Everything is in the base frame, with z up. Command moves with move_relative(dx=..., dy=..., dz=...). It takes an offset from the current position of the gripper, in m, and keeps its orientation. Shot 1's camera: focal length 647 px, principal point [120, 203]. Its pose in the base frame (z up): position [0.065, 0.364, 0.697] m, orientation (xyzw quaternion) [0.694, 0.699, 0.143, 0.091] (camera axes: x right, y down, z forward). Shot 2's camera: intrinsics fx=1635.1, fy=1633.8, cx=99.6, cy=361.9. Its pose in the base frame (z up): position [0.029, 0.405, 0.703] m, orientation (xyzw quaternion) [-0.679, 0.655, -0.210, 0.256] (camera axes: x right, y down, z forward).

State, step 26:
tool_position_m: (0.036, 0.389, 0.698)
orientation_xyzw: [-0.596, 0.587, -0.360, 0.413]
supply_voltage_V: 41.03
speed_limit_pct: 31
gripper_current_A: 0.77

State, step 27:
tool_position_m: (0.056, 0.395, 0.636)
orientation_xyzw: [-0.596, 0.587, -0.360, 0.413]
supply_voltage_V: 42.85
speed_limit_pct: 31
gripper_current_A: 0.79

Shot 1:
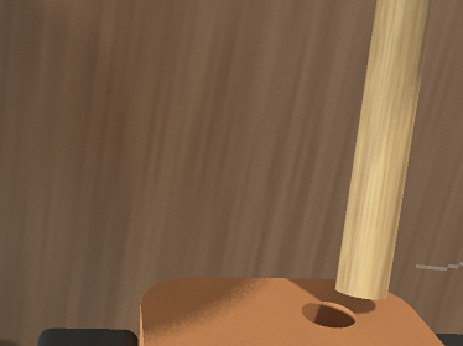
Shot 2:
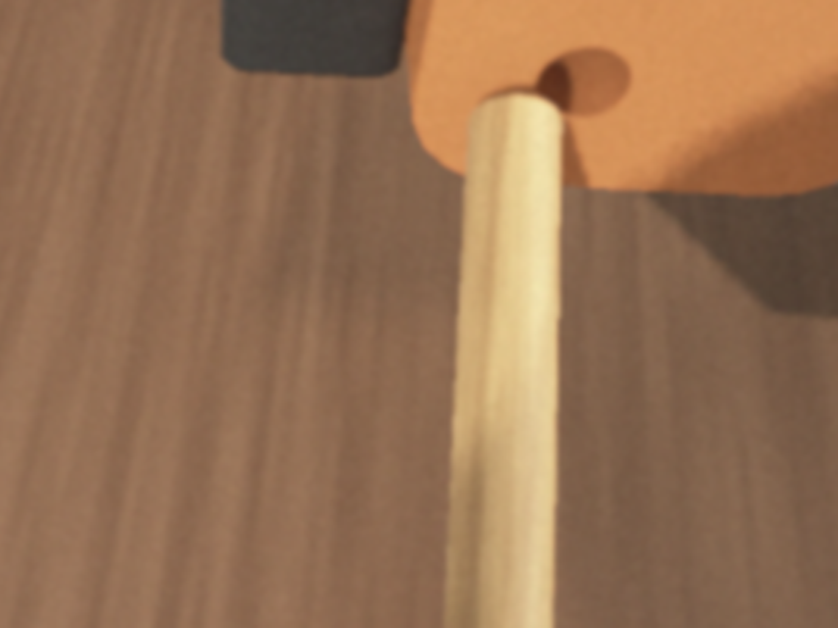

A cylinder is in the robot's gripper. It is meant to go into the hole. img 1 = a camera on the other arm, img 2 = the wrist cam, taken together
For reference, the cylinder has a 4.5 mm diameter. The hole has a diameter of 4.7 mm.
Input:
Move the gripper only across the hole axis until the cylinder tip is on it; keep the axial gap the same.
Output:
move_relative(dx=0.000, dy=-0.003, dz=0.001)

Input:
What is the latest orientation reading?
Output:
[-0.596, 0.587, -0.360, 0.413]

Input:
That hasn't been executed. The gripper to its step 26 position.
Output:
move_relative(dx=-0.020, dy=-0.006, dz=0.062)
